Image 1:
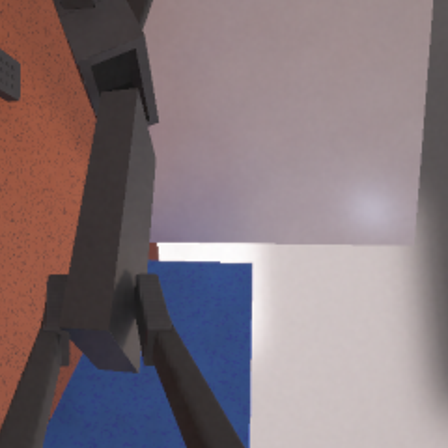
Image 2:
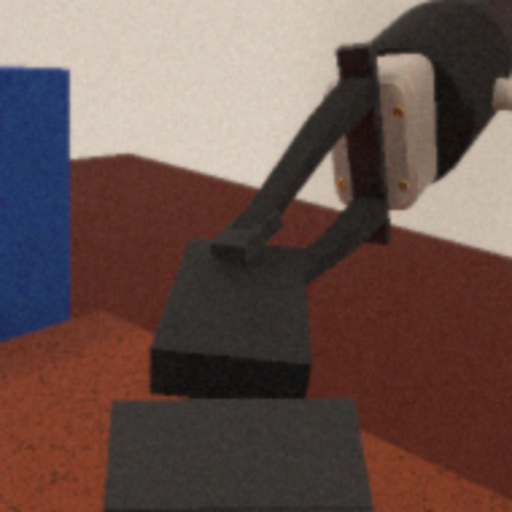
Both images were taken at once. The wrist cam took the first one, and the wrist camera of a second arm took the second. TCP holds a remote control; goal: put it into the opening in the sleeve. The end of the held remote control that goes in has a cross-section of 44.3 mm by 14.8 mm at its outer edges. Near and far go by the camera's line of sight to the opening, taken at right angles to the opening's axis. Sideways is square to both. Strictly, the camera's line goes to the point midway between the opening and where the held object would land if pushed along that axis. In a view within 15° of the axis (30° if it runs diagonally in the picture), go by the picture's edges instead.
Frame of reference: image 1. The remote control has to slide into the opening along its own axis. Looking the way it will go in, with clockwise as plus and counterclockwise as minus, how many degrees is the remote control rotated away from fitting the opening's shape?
-2°
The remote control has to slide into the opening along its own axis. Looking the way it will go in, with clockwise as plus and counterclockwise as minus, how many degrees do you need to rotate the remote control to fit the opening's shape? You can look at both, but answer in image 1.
+2°
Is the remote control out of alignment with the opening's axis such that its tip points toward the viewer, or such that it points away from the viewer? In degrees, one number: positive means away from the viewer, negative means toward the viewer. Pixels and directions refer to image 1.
10
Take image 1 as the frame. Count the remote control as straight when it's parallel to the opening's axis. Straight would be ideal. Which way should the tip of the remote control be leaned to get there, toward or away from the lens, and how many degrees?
Toward the lens, 10°
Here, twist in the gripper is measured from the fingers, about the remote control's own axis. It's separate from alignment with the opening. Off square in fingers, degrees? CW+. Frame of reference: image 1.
-17°
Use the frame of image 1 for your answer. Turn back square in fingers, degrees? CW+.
+17°
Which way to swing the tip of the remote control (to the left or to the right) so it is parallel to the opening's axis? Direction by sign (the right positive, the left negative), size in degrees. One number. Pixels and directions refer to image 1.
-22
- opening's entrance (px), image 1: (122,95)
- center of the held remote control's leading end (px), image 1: (130,127)
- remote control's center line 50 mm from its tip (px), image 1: (118,228)
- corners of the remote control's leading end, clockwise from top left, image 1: (101,92), (138,87), (156,158), (124,160)
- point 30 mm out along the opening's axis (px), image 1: (145,146)
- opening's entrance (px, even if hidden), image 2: (230,430)
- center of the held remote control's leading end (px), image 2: (227,379)
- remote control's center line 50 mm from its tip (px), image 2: (238,306)
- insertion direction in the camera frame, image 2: [0.00, 0.82, -0.57]
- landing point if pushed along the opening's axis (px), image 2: (230,435)
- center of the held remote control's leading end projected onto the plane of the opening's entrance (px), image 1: (117,97)
